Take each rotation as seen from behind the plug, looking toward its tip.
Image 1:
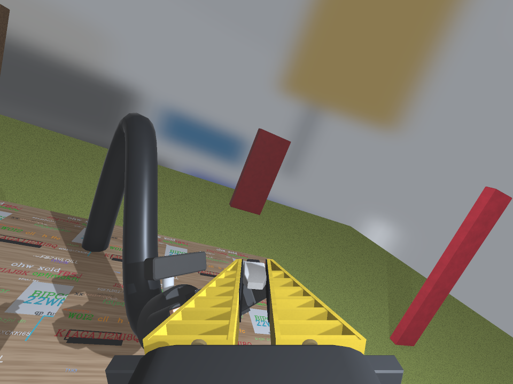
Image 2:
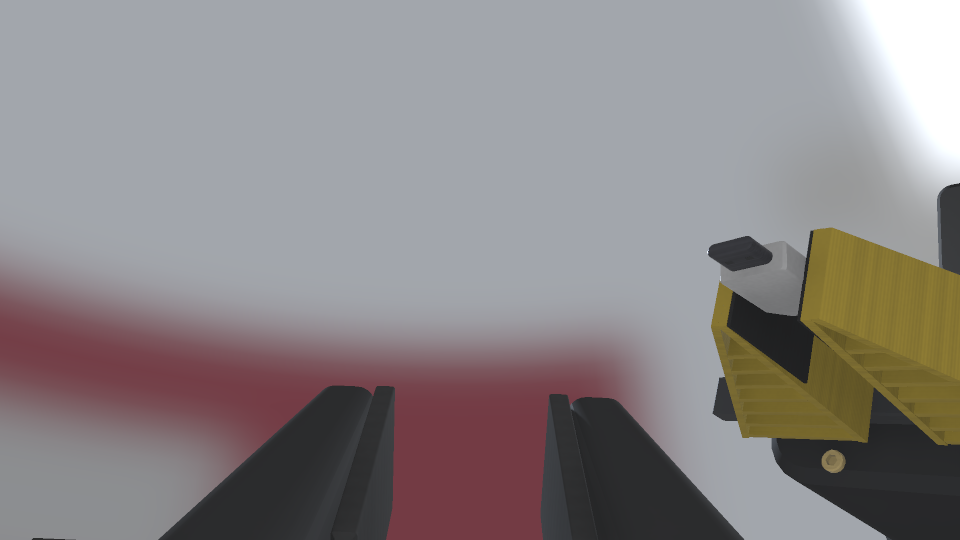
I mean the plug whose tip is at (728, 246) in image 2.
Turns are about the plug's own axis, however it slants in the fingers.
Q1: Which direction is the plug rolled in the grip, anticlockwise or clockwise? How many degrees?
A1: Clockwise, 6 degrees

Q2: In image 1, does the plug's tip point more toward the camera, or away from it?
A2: Away
